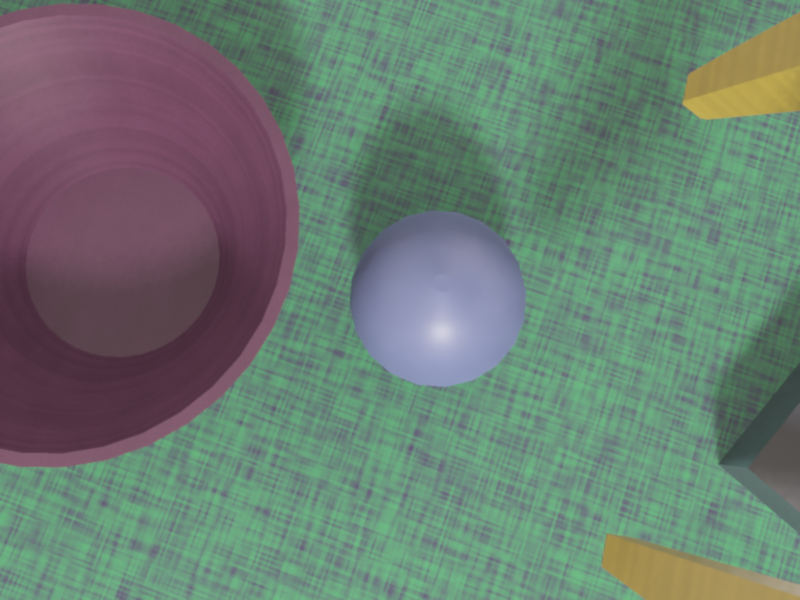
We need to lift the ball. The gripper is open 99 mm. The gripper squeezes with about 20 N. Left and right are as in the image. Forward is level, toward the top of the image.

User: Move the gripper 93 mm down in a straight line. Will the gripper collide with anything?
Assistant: Yes
